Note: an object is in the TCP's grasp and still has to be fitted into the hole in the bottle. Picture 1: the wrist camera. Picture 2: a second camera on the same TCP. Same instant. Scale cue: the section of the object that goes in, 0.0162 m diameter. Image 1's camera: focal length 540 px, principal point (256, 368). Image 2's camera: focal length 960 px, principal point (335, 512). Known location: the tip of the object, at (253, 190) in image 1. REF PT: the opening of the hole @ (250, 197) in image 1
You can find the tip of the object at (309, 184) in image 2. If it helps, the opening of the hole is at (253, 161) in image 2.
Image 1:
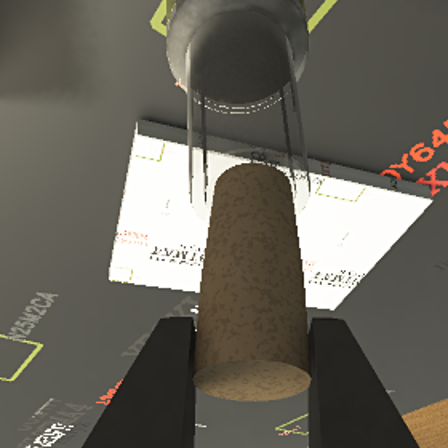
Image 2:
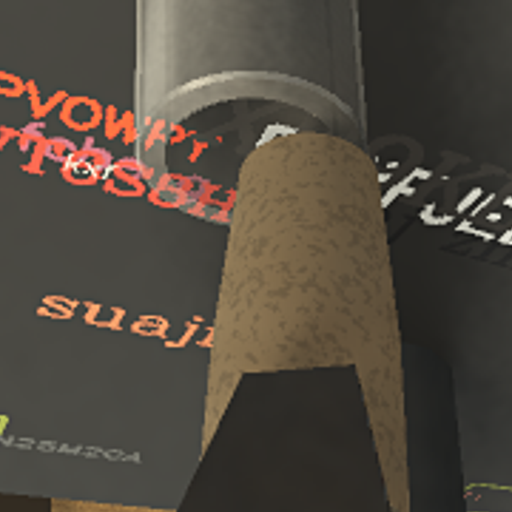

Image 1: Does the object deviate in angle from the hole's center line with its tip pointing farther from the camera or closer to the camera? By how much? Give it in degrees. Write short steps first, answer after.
If it were straight, the object would be seen about 47° from end-on
It's seen about 50° from end-on
Its rear end leans 50 - 47 = 3° farther from the camera, so its tip points closer to the camera
Answer: 3 deg closer
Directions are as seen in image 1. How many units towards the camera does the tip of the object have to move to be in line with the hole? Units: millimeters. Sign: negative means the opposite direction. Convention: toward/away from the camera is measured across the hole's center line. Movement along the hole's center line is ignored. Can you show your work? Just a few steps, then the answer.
Image 1: tip at (253, 190), hole at (250, 197)
Image 2: tip at (309, 184), hole at (253, 161)
Let g be the gap along the axis, d the offset away from image 1's camera, and s the offset to the right in image 1
s ≈ 0.6 mm
In image 1 it looks -1.0 mm out along the axis: 0.74 g + 0.67 d = -1.0
In image 2 it looks 5.1 mm across the axis (right is positive): -0.96 d + 0.28 s = 5.1
Solving: g = 3.3 mm, d = -5.1 mm
Answer: -5.1
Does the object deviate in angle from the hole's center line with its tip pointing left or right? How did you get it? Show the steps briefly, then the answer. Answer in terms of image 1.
Tip at (253, 190)
30 mm back along its center line: (252, 354)
If it were straight, that would be at (267, 349)
The difference has a component of 15.3 px left
At about 6.82 px/mm, that's 15.3 / 6.82 = 2.2 mm
Its rear end leans asin(2.2 / 30) = 4° that way, so its tip points right
Answer: right
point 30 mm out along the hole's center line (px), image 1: (263, 345)
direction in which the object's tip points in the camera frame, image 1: [0.00, -0.93, 0.37]
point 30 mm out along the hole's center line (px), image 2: (263, 455)
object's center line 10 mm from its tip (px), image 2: (307, 274)
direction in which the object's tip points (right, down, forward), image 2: [0.00, -0.93, 0.37]
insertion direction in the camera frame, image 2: [-0.06, -0.95, 0.31]
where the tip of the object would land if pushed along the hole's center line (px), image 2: (307, 154)
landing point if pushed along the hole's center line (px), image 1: (251, 175)
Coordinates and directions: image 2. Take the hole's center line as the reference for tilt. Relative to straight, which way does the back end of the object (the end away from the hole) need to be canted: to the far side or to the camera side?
Far side
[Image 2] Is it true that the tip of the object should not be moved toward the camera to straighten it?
No
